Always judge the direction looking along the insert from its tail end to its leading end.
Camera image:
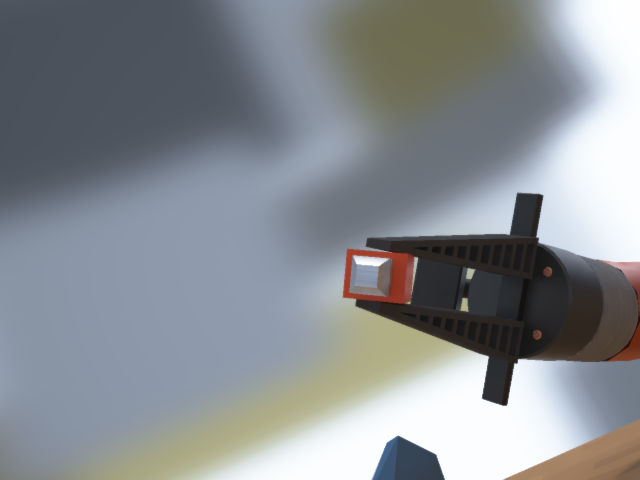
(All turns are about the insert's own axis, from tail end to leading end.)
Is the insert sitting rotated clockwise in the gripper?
yes
